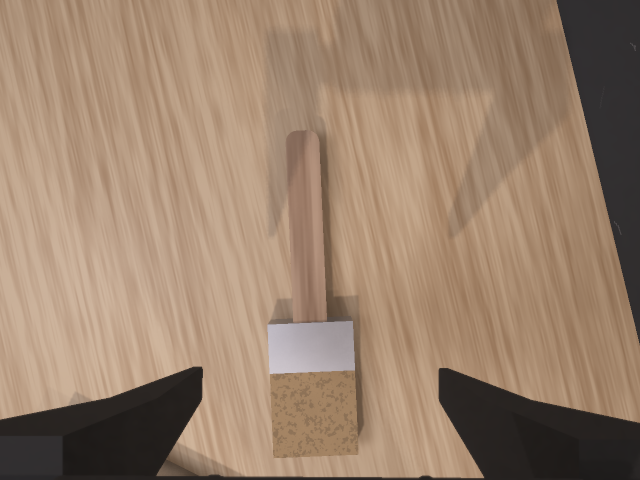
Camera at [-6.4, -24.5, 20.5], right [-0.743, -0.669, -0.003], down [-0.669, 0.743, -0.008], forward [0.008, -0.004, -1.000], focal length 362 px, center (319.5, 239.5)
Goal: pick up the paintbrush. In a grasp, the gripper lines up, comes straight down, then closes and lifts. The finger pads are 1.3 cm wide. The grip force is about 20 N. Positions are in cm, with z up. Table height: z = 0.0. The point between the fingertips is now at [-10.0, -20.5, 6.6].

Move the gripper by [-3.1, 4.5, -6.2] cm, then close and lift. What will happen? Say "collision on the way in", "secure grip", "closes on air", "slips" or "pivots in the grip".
secure grip

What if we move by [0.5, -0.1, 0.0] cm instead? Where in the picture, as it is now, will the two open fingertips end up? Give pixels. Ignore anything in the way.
[193, 371] and [429, 372]

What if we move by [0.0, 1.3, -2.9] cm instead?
[204, 379] and [399, 380]
